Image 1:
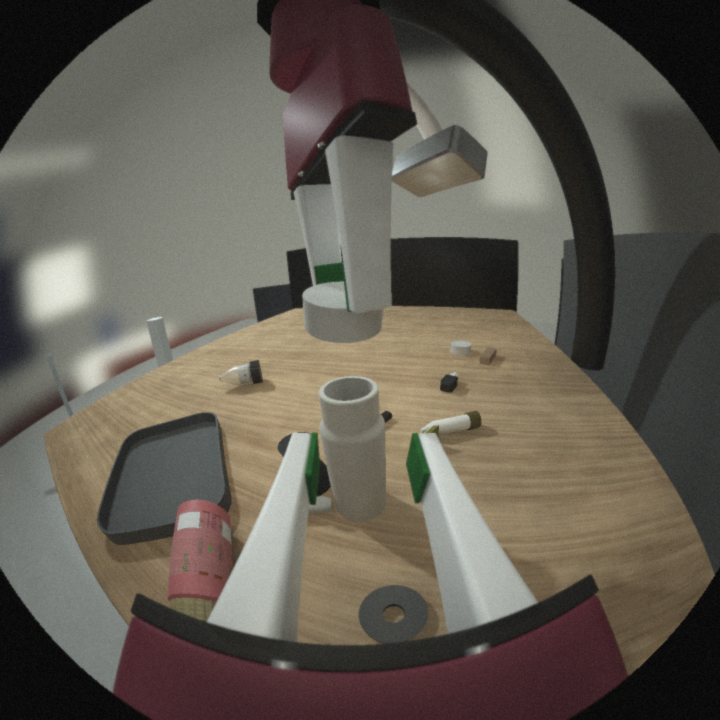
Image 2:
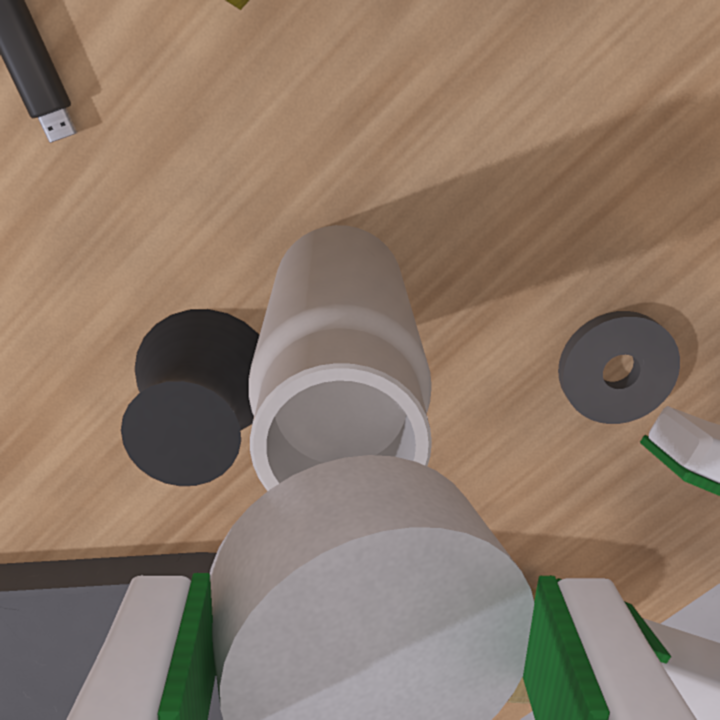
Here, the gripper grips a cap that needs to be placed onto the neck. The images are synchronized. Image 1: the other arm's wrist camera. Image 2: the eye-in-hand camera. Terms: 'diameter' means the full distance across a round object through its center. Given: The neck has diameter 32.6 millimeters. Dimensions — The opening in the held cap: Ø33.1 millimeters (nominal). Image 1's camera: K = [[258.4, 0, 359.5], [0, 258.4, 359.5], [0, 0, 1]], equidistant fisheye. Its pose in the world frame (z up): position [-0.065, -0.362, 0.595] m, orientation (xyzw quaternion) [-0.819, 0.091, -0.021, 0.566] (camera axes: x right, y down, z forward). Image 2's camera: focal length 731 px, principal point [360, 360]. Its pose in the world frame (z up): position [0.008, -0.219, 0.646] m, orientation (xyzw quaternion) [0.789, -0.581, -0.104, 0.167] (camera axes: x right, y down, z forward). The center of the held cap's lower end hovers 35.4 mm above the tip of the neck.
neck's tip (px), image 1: [348, 388]
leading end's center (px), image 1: [343, 324]
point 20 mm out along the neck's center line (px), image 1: [344, 353]
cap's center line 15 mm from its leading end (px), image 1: [343, 295]
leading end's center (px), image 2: [350, 578]
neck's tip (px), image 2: [341, 448]
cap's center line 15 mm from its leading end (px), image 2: [384, 661]
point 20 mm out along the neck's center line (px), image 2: [341, 513]
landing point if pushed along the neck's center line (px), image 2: [346, 447]
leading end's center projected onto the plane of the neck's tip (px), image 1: [349, 388]
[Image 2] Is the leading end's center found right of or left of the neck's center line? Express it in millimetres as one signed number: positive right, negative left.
1.0
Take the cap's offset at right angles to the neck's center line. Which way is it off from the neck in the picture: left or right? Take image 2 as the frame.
Right
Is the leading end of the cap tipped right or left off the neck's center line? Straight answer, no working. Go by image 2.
left
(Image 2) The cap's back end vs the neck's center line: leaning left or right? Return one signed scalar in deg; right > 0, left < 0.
14
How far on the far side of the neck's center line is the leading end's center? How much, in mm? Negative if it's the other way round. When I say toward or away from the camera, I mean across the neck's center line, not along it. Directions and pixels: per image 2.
-0.2
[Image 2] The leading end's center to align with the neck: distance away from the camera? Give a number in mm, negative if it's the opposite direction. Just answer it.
0.2
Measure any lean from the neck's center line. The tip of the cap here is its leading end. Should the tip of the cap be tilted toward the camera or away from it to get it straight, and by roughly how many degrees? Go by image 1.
Toward the camera, 13°
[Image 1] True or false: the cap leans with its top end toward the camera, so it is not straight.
True
